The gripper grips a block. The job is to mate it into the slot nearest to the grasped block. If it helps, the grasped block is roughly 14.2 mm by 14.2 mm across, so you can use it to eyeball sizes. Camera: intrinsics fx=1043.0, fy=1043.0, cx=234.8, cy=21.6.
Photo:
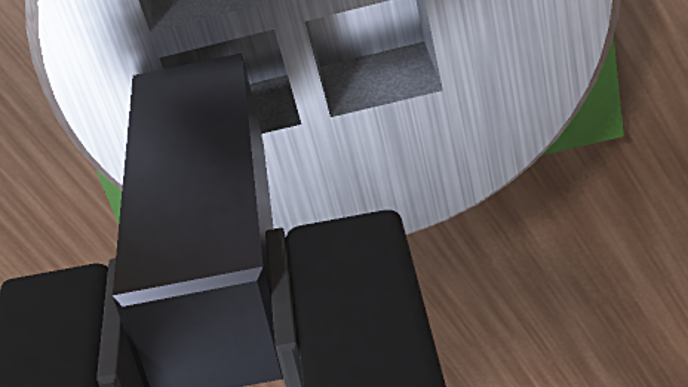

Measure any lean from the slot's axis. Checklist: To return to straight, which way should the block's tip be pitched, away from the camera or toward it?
The tip should be pitched 2° toward the camera.

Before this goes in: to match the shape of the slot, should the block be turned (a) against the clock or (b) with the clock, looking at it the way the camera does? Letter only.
a

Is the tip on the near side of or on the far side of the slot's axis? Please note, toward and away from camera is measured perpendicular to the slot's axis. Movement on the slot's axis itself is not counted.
far side

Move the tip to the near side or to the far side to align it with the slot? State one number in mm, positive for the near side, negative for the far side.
1.9

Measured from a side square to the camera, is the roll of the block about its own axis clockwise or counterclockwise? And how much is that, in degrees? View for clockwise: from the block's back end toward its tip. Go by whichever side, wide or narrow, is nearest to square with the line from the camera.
12 degrees counterclockwise
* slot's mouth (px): (231, 91)
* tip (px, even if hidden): (199, 107)
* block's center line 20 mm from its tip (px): (201, 200)
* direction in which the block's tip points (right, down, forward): [-0.04, -0.45, 0.89]
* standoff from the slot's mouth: 0.5 mm
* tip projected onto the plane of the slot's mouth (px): (199, 105)
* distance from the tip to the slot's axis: 4.7 mm
